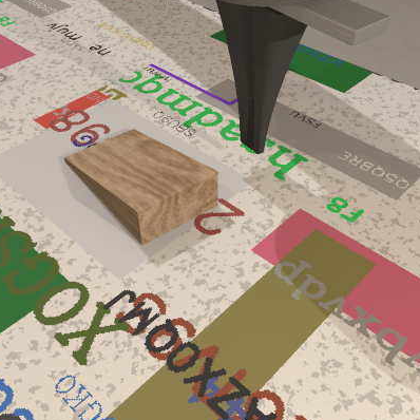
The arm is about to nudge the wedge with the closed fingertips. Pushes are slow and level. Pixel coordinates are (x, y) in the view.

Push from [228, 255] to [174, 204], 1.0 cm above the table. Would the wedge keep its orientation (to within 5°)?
Yes.
